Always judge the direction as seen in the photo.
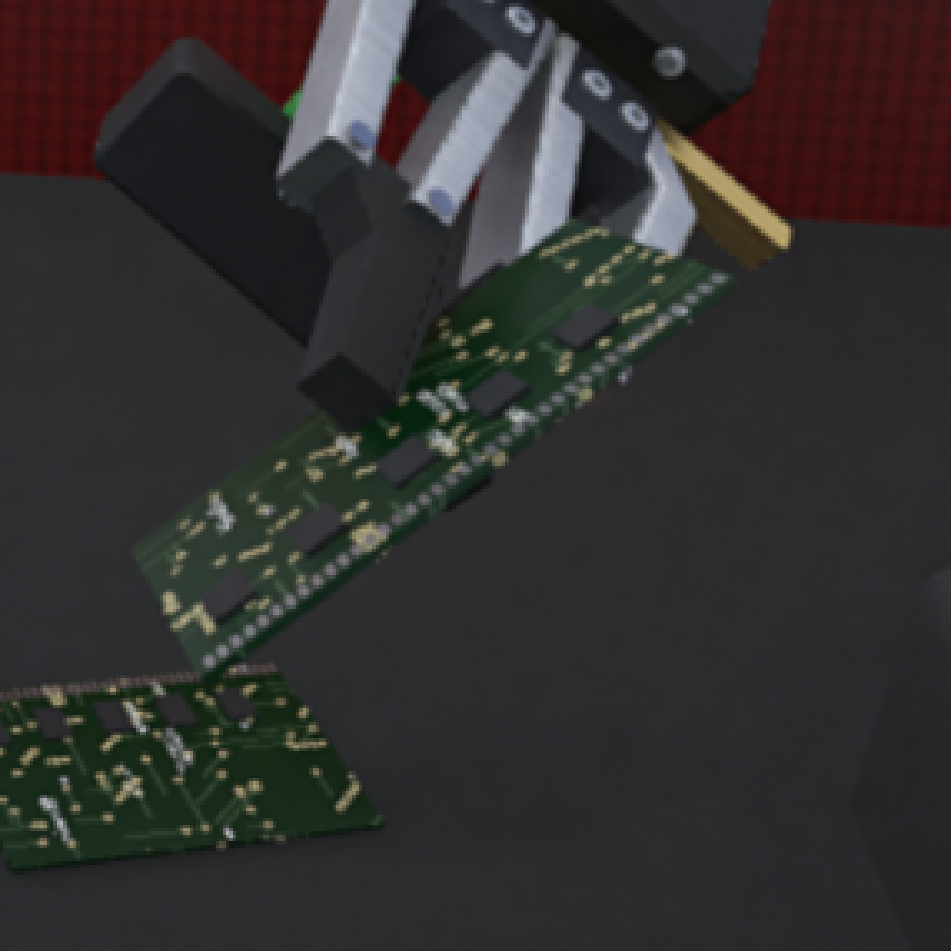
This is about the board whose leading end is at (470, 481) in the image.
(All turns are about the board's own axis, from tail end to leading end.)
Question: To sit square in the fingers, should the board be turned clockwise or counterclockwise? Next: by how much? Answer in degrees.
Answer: Counterclockwise, 13 degrees
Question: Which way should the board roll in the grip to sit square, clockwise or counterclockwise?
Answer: Counterclockwise
